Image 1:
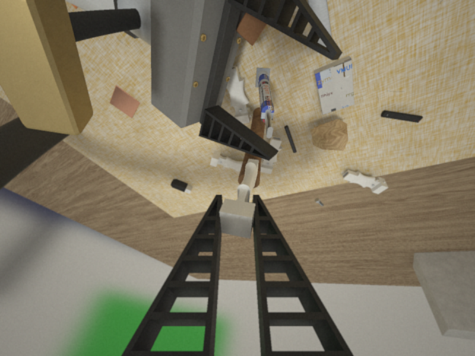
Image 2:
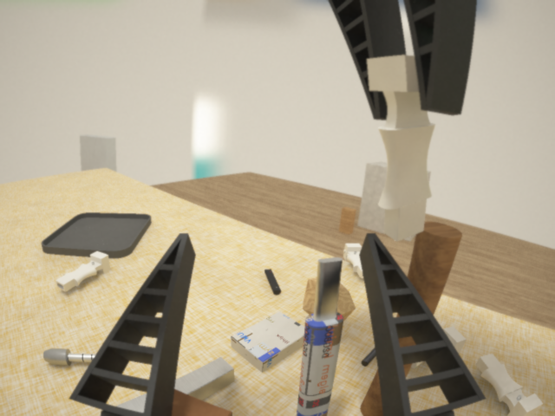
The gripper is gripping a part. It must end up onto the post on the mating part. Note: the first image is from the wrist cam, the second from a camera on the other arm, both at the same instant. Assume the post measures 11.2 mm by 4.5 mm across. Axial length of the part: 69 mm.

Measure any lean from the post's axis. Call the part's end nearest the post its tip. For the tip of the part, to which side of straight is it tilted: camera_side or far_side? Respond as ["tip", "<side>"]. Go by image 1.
["tip", "far_side"]
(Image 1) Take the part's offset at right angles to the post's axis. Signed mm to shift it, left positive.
-16 mm
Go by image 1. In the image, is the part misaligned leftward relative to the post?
Yes
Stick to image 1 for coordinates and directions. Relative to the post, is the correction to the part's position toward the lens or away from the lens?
Toward the lens
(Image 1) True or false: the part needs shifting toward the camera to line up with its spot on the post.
True
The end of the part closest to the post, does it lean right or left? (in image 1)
It leans right.
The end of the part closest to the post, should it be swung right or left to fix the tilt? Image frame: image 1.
It should be swung left.
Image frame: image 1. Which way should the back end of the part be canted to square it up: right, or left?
It should be canted right.
